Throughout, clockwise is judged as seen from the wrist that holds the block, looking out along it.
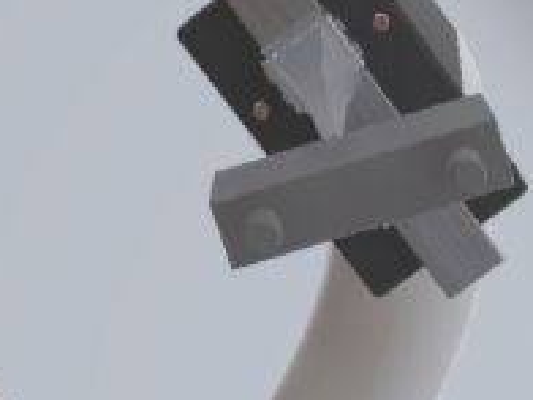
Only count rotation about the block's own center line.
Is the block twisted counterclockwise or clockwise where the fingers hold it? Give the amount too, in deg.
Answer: counterclockwise, 19°
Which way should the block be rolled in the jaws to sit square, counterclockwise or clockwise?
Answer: clockwise
